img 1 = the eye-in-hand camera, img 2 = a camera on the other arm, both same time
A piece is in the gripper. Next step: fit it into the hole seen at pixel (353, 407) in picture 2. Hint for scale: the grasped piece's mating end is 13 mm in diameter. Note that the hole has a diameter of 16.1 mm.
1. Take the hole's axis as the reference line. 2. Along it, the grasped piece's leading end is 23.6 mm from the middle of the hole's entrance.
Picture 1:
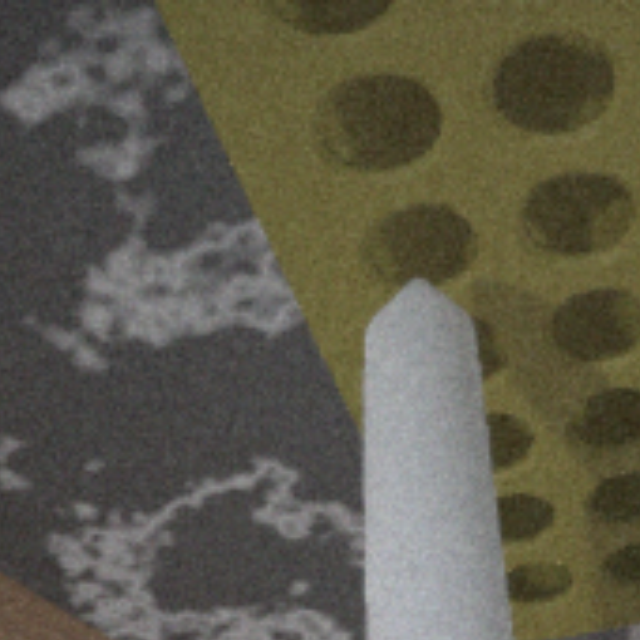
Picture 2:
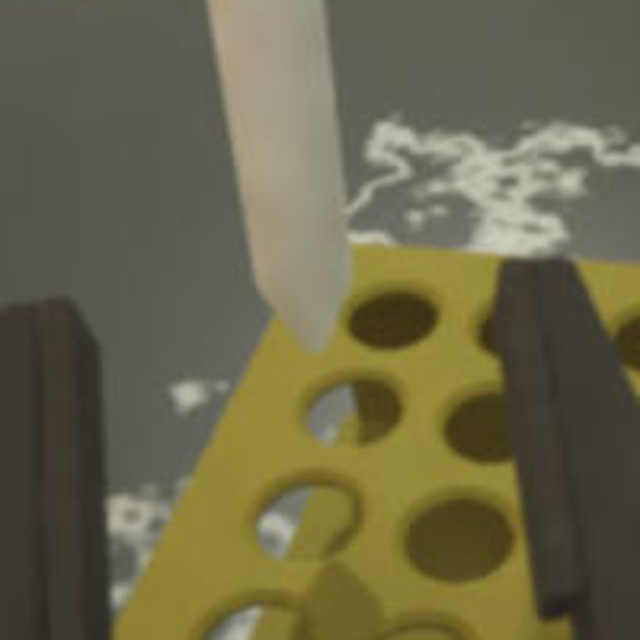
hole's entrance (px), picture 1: (381, 128)
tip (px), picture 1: (417, 289)
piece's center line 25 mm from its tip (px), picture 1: (423, 409)
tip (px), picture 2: (314, 346)
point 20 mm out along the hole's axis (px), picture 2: (331, 311)
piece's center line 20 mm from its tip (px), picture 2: (297, 222)
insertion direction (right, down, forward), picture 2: [0.07, 0.69, 0.72]
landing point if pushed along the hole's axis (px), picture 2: (342, 461)
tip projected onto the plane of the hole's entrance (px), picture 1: (416, 190)
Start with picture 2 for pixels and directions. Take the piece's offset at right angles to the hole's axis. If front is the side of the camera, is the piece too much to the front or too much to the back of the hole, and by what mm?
Too much to the front, 11.3 mm.
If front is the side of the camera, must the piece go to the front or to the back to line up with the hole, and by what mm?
To the back, 11.3 mm.
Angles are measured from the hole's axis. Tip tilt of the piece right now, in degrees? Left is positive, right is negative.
+4°
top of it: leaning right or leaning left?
right
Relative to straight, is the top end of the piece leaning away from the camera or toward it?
It leans 4 degrees away from the camera.
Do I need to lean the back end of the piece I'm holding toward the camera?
Yes.
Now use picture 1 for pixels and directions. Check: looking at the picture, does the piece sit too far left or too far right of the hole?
Too far right
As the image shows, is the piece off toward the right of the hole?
Yes
